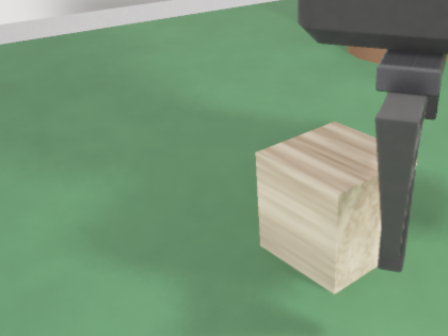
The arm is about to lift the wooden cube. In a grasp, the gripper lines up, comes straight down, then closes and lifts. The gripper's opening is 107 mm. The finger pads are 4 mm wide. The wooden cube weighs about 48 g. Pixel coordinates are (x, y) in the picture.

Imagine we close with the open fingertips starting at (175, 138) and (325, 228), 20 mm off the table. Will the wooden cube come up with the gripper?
No
